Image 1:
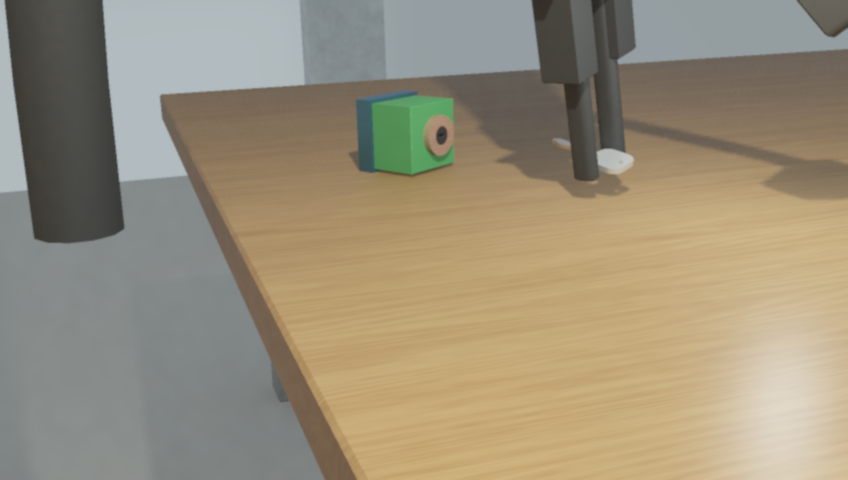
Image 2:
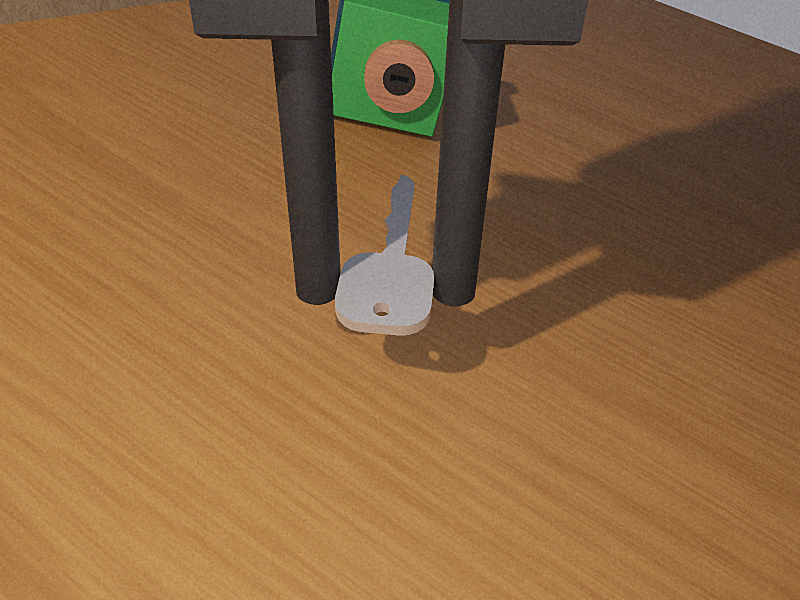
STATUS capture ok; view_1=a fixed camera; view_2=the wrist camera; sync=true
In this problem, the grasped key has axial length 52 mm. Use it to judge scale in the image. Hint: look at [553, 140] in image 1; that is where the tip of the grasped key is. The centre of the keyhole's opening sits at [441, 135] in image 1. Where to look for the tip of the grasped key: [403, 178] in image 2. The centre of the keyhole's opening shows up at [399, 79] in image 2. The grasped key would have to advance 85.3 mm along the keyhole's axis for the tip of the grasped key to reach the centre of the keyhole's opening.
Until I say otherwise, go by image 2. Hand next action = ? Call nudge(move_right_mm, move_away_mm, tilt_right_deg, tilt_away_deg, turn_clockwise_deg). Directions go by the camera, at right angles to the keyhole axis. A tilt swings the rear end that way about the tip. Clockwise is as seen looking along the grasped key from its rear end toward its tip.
nudge(-1.0, 4.7, 7, -9, 12)
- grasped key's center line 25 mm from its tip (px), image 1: [587, 152]
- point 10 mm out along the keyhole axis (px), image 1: [453, 136]
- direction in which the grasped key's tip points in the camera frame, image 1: [-0.72, -0.35, 0.60]
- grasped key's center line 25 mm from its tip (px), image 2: [393, 242]
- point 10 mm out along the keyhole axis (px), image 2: [399, 89]
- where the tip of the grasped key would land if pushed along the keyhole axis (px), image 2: [401, 67]
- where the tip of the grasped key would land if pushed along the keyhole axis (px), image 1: [441, 128]

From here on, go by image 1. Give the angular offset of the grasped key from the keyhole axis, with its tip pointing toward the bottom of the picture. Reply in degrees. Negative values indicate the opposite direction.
-11

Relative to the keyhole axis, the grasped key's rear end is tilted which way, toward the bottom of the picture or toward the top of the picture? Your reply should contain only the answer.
down
